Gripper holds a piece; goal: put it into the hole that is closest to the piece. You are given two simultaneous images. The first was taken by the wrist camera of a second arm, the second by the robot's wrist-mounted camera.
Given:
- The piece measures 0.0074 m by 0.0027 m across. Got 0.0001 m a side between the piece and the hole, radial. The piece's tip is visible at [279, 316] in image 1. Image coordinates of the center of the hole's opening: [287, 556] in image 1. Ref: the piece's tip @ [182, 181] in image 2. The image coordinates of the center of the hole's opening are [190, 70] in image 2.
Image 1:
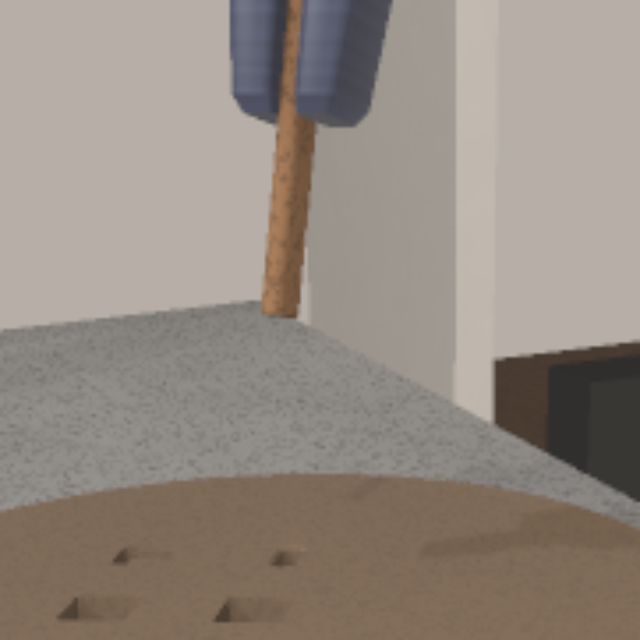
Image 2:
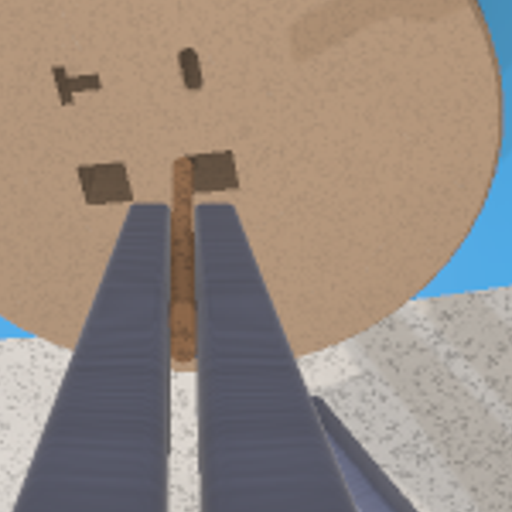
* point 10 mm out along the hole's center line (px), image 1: [284, 476]
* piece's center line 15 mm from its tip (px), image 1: [292, 178]
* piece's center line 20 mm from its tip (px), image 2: [182, 248]
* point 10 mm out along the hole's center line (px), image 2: [187, 104]
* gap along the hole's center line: 29.0 mm
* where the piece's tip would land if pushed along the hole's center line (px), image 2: [193, 73]
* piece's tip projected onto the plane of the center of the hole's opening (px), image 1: [289, 557]
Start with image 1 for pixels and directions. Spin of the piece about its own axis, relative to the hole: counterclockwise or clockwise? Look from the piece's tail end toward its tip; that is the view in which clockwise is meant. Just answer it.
clockwise
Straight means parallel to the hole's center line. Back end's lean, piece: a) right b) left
a
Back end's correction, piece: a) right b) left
b
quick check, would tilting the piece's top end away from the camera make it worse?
yes
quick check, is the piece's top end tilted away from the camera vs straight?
yes
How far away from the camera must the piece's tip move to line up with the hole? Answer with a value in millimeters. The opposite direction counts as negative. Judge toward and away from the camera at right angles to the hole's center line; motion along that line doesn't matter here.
0.6
